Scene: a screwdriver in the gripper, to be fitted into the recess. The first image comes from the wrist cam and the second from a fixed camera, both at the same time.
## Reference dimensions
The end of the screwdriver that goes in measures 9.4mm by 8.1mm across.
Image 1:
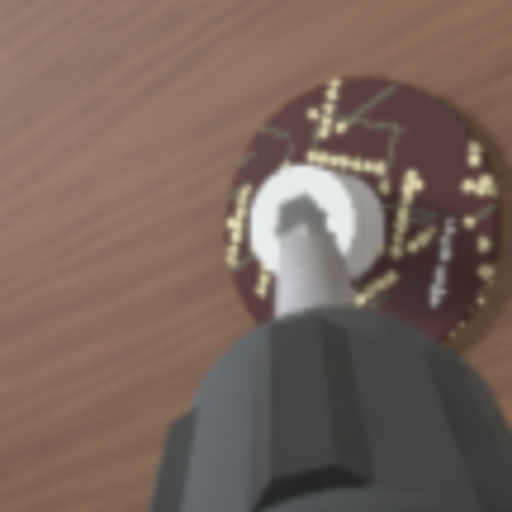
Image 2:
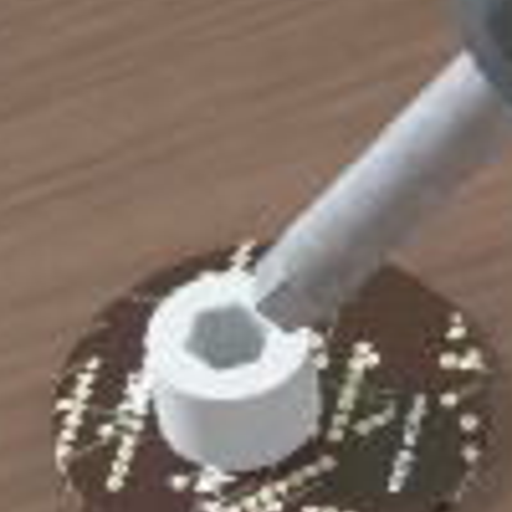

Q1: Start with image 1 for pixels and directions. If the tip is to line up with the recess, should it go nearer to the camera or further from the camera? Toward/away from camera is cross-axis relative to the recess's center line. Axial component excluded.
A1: Further
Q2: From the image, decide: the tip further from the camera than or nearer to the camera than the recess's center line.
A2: Nearer
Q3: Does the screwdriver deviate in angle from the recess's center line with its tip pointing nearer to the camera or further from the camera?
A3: Further
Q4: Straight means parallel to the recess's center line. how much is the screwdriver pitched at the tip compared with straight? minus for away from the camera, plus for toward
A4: -30°
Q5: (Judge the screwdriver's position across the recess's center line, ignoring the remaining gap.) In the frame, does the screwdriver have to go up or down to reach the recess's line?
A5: It has to go up in the frame.
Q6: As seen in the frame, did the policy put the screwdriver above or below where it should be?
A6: Below
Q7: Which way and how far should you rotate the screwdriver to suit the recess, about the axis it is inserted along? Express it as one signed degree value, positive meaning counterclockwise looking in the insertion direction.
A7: -16°
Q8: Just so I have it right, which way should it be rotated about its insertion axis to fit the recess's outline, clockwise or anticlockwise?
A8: Clockwise
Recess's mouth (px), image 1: (300, 223)
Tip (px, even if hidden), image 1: (309, 251)
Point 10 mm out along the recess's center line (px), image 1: (270, 219)
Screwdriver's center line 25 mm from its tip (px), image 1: (315, 297)
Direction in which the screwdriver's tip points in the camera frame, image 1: [-0.02, -0.16, 0.99]
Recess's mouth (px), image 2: (228, 336)
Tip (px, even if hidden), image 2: (285, 296)
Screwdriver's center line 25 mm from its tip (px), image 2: (374, 208)
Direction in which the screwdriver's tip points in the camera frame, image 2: [-0.43, 0.26, 0.86]
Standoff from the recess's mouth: 12.0 mm
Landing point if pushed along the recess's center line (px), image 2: (295, 368)
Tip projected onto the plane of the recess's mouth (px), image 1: (344, 254)
